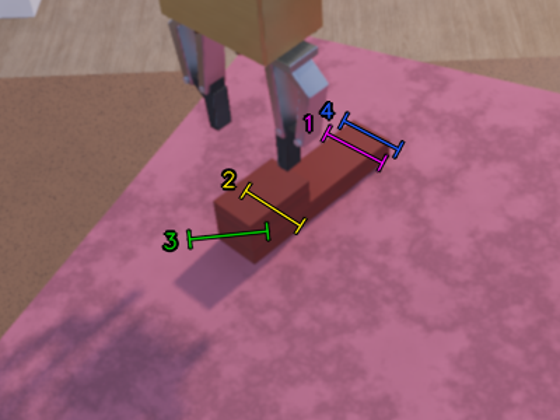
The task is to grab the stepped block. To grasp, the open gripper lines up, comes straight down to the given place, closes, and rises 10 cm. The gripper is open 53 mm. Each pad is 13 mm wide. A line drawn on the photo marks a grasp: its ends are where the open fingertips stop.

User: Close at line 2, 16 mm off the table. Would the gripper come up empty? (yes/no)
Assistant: no
